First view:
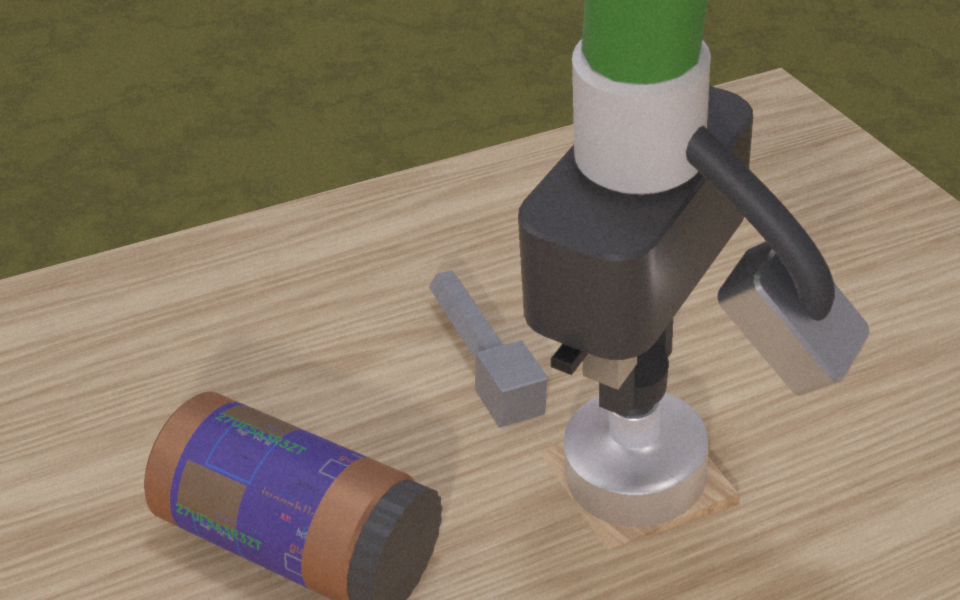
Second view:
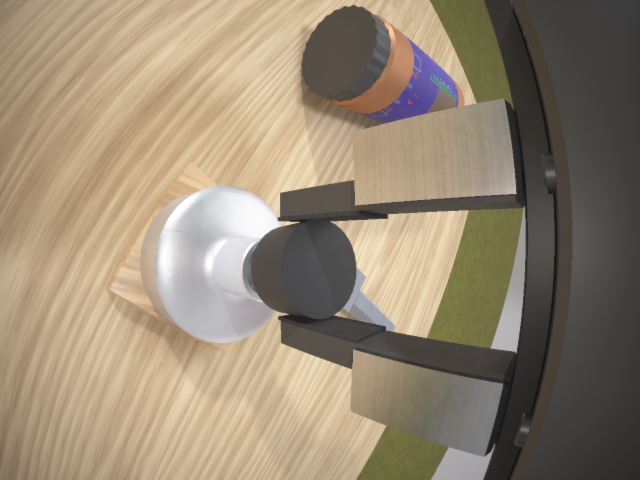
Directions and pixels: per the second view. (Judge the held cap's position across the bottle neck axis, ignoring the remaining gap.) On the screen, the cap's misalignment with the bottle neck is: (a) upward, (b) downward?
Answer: (a) upward
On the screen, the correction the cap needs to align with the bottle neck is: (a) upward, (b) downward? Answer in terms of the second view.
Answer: (b) downward
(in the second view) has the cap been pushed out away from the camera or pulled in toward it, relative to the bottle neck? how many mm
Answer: pulled in toward the camera, 2.1 mm
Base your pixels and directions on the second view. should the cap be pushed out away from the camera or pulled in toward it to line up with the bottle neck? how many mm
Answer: pushed out away from the camera, 2.1 mm
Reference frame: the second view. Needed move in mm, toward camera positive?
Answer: -2.1 mm
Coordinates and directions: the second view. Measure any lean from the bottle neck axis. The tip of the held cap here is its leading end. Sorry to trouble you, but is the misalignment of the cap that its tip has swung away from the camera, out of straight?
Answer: Yes
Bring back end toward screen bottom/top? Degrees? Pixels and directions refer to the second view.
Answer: Toward screen bottom, 4°
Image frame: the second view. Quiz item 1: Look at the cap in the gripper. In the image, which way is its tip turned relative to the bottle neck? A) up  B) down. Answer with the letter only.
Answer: B
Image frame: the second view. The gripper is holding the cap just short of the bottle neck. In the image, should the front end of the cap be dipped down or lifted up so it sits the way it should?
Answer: up
